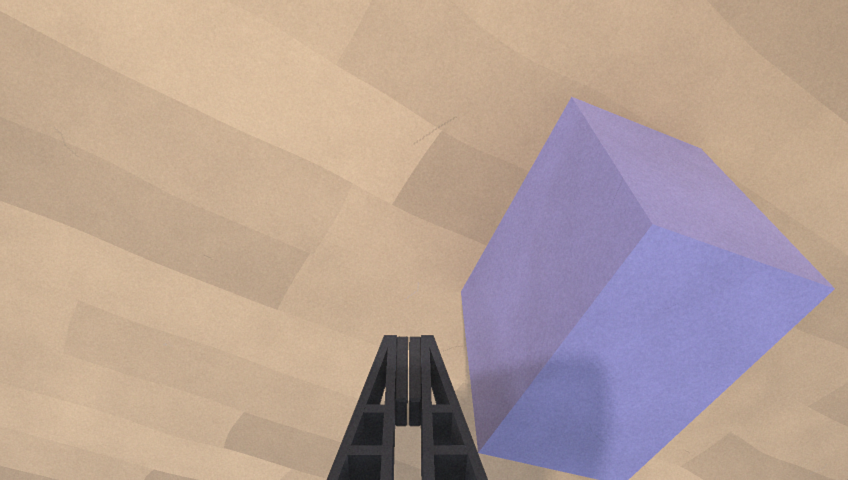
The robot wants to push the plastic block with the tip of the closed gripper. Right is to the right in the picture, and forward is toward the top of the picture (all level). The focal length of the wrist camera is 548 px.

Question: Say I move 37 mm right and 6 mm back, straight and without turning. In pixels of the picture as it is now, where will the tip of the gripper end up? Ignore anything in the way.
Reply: (572, 366)

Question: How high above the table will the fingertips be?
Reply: 36 mm

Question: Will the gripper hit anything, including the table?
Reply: Yes
